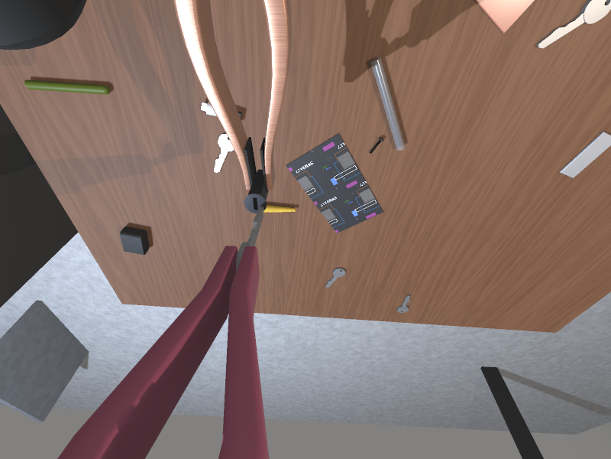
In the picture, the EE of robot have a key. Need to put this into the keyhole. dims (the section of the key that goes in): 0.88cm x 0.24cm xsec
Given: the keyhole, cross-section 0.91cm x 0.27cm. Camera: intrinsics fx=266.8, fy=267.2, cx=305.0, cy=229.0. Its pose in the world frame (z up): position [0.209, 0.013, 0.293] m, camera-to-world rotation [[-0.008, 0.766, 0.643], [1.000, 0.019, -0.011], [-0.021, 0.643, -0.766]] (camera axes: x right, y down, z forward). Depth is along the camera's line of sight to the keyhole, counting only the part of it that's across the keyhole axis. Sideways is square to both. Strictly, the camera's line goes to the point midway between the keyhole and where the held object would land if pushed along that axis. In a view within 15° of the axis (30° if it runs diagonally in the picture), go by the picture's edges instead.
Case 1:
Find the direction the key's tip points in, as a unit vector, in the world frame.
[-0.12, 0.08, -0.99]

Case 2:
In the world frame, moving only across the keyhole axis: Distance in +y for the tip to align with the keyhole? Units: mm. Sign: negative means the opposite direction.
-4

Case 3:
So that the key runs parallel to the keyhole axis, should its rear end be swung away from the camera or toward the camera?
toward

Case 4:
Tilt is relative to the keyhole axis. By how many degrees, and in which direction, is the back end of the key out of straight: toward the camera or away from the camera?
11°, away from the camera

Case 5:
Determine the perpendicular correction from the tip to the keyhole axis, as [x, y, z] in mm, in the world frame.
[-3.0, -4.0, -0.2]

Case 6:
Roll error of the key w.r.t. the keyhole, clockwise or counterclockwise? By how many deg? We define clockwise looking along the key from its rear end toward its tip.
0°

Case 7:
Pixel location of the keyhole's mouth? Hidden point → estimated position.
(255, 203)

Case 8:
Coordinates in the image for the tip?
(261, 208)

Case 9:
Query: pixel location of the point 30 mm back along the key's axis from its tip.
(250, 243)

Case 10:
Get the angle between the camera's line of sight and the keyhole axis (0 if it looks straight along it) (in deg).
33°

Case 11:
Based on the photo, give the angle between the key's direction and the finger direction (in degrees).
14°

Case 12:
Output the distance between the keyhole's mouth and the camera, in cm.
17.8 cm

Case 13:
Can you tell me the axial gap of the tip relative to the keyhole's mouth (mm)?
0 mm

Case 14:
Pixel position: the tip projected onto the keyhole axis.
(255, 204)

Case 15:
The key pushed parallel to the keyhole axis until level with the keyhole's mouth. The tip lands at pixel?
(261, 207)
